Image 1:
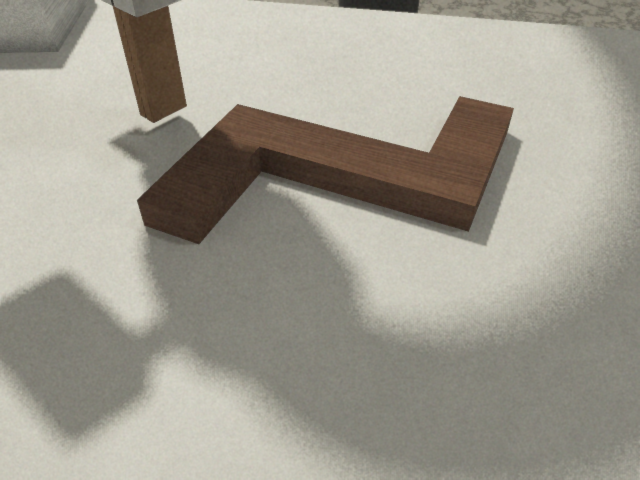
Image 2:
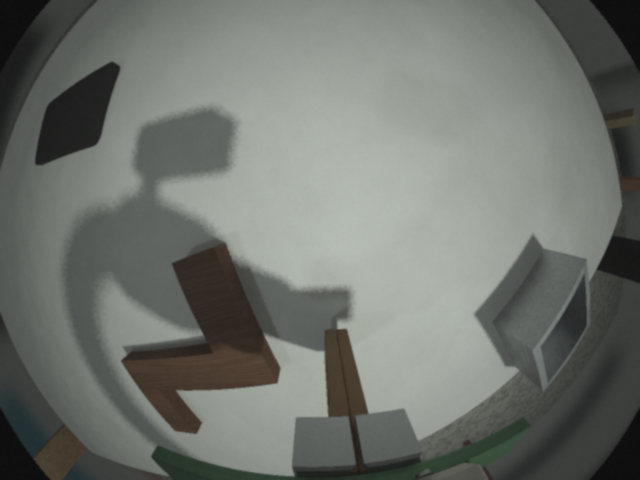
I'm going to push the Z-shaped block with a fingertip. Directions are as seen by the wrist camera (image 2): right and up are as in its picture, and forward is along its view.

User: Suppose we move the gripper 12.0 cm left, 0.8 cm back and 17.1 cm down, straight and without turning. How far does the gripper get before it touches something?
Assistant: All the way

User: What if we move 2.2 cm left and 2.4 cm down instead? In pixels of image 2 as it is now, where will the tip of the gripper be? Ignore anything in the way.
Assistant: [298, 379]

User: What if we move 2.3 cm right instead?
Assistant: [375, 343]

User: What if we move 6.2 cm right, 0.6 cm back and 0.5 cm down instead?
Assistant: [437, 347]

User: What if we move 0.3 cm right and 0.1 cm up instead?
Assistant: [341, 343]

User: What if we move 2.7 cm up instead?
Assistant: [336, 301]

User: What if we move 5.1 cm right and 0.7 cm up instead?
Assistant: [421, 328]

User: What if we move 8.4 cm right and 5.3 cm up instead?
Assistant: [470, 250]
